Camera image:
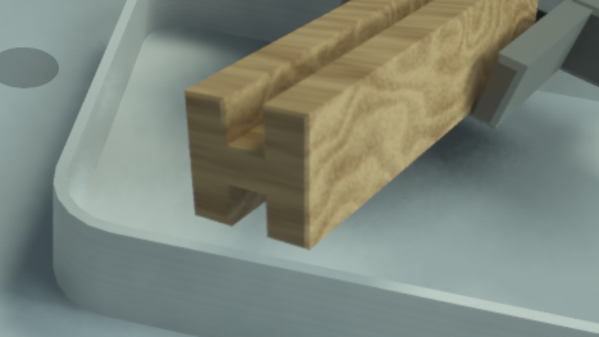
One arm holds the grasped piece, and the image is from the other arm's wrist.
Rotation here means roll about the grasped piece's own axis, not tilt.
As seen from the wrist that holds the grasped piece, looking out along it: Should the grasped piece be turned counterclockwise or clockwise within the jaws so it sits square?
Counterclockwise
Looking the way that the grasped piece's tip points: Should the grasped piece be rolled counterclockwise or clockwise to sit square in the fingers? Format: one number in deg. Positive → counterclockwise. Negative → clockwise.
19
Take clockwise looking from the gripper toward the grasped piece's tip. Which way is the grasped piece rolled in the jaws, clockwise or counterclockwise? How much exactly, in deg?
19° clockwise
